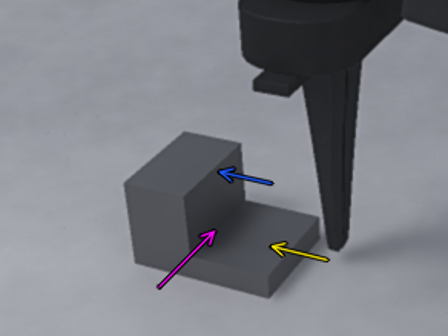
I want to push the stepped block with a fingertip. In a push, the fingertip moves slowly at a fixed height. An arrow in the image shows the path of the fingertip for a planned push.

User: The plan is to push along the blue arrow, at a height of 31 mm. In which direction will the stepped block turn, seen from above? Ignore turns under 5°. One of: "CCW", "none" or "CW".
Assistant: CCW
